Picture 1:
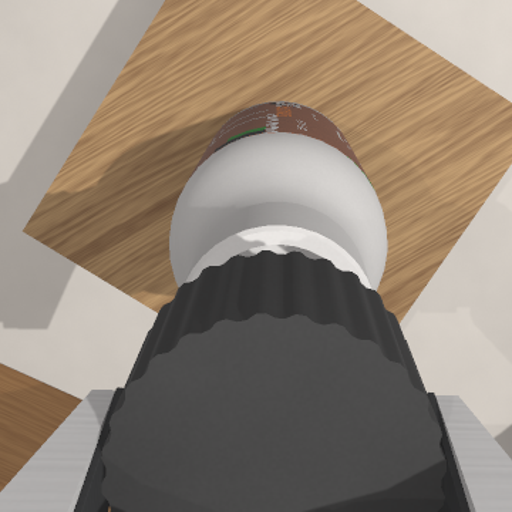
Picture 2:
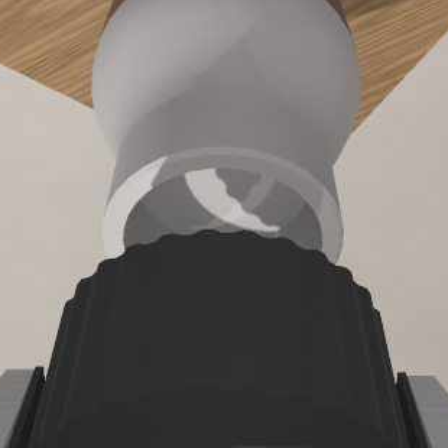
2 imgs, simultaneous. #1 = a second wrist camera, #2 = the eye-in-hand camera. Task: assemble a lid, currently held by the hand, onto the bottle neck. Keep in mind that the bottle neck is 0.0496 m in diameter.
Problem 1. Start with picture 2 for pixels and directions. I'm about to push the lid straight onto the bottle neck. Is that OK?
Yes. It's lined up and straight, so slide it straight on.
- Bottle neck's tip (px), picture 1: (277, 324)
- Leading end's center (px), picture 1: (275, 381)
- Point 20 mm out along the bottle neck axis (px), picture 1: (276, 374)
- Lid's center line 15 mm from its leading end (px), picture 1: (274, 433)
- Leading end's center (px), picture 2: (221, 344)
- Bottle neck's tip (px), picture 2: (222, 243)
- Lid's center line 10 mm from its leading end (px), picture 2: (220, 400)
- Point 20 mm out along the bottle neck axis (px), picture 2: (220, 332)
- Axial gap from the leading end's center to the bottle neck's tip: 22.3 mm
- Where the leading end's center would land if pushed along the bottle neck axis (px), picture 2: (223, 243)
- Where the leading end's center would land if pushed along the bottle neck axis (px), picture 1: (276, 324)
